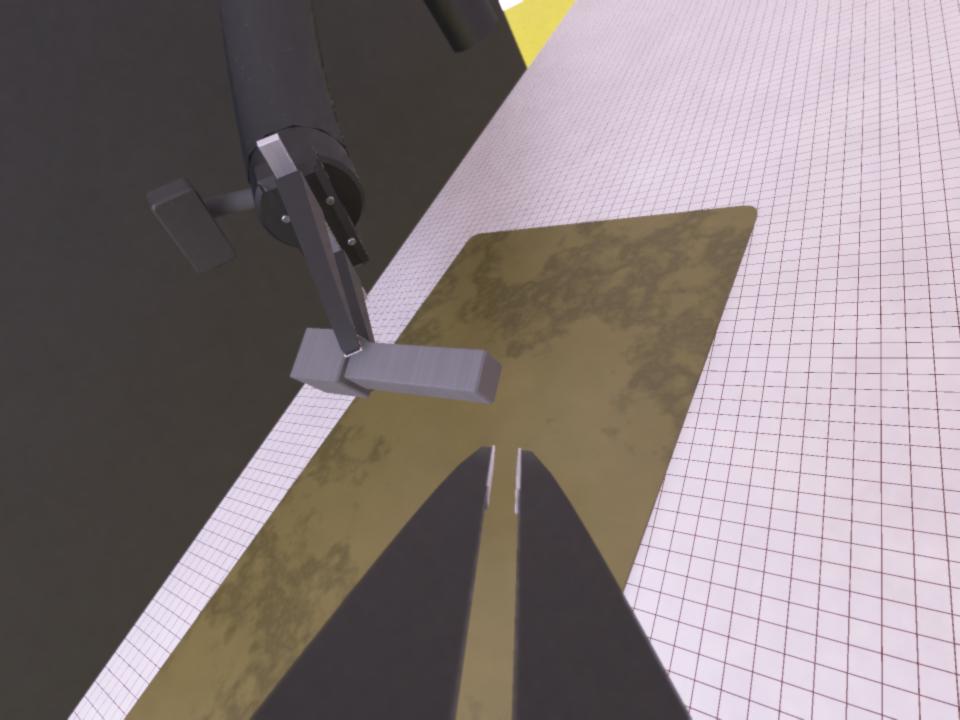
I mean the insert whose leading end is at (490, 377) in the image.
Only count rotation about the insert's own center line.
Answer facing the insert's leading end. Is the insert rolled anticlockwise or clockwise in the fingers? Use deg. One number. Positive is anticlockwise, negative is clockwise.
15
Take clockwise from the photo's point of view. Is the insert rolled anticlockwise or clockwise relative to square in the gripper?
Anticlockwise
